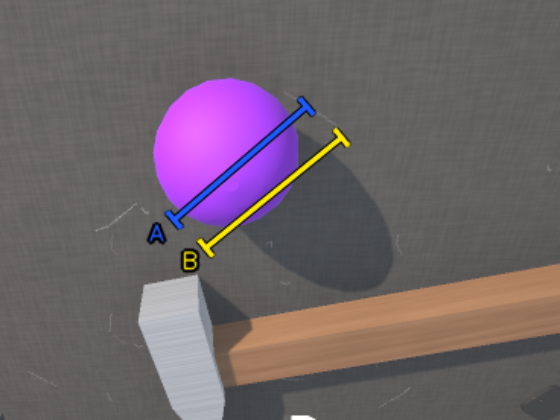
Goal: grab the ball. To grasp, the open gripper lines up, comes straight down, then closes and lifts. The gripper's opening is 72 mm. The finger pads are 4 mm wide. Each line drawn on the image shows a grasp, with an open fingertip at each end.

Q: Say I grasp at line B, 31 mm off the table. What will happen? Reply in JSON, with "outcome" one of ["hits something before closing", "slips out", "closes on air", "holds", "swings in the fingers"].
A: {"outcome": "slips out"}
